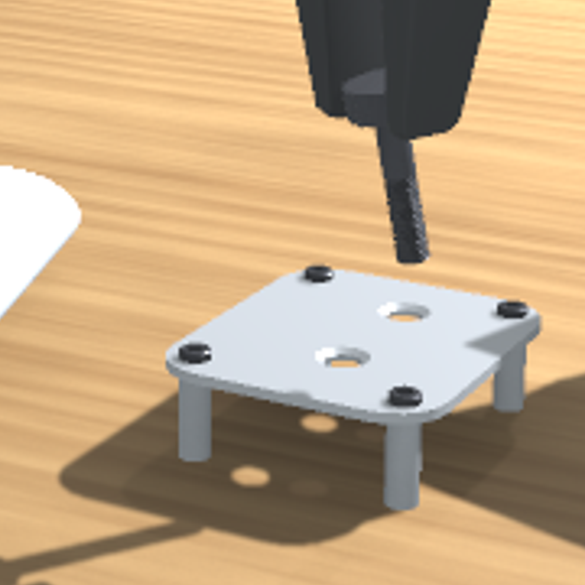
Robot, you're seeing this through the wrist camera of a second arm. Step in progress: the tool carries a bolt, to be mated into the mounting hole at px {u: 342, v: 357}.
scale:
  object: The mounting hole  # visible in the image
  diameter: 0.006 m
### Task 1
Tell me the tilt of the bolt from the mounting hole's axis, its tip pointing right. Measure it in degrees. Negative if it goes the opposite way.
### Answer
+11
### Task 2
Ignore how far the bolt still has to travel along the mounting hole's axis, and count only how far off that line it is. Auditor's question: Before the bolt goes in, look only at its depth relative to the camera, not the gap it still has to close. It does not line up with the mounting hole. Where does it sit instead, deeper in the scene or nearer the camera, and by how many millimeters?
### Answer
Nearer the camera, 4.6 mm
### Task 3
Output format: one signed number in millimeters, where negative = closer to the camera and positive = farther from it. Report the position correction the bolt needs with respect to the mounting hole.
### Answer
4.6
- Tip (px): [413, 258]
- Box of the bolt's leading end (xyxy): [397, 252, 430, 265]
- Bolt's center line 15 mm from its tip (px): [397, 161]
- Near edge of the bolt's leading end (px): [413, 265]
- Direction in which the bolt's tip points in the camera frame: [0.17, 0.94, 0.30]
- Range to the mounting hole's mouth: 32.3 cm
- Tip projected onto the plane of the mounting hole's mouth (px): [410, 370]
